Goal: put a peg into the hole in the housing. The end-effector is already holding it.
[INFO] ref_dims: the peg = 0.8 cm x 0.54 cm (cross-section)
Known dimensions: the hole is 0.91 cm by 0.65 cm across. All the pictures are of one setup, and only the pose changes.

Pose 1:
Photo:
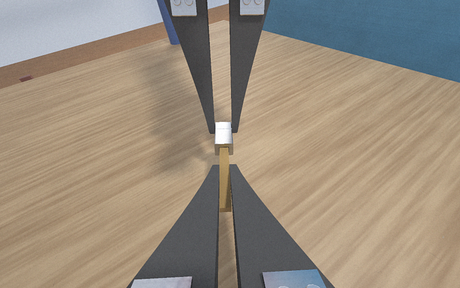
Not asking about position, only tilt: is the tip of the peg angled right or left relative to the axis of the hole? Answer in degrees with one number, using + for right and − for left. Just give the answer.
0
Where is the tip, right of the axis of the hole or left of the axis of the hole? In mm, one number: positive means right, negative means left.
0

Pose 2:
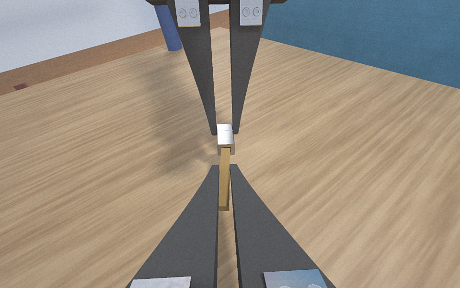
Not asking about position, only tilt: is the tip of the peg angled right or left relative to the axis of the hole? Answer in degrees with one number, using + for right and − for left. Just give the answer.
5
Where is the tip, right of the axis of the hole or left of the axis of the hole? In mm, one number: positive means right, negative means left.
0

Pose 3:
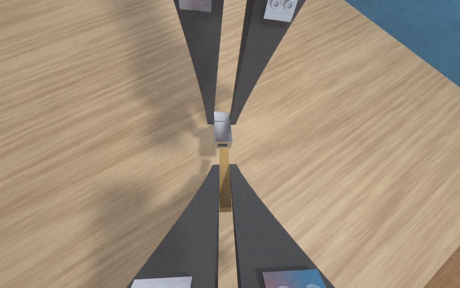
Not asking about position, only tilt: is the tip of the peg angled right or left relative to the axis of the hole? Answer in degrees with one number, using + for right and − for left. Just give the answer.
1
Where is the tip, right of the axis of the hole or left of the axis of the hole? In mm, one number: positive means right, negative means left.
1

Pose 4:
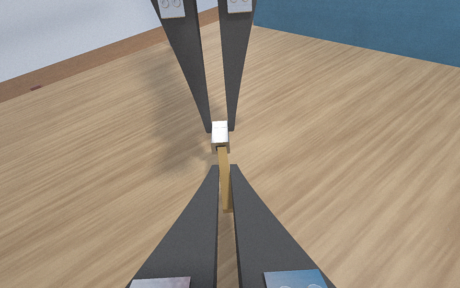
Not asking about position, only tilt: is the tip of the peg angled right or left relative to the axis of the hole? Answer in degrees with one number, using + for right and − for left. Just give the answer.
-4
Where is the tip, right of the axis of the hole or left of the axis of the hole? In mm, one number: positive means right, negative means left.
1

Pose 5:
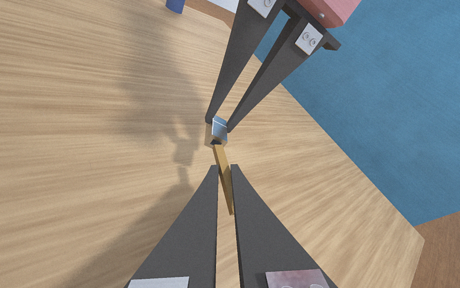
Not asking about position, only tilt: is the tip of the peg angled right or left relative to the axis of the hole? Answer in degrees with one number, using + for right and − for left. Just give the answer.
-14
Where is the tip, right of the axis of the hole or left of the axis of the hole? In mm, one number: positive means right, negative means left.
1

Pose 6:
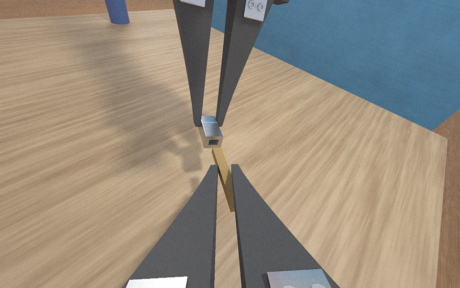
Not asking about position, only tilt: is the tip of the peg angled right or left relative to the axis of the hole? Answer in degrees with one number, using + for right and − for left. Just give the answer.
0
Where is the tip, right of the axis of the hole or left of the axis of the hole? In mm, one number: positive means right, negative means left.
0
